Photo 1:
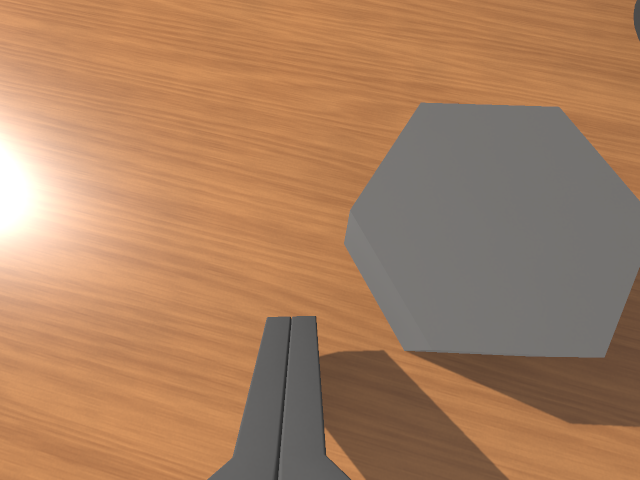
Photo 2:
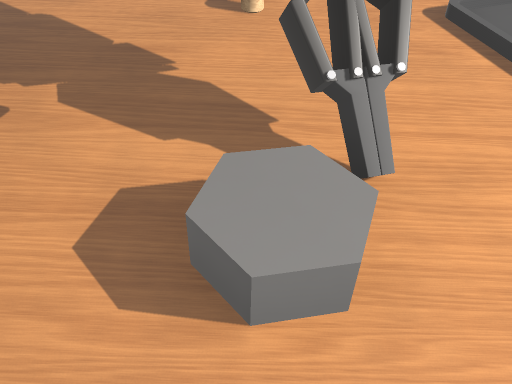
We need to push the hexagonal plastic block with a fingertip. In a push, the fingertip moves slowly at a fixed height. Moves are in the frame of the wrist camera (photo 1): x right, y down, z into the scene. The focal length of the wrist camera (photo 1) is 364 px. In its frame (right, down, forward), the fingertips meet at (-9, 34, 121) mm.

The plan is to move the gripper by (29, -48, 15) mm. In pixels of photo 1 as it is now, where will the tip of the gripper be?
(374, 201)

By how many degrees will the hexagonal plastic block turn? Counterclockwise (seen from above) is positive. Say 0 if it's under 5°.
-25

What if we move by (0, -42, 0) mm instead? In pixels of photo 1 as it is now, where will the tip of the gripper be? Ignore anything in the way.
(293, 215)

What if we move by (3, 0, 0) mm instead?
(301, 341)

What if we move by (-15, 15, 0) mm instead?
(248, 385)

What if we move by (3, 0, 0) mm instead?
(301, 341)
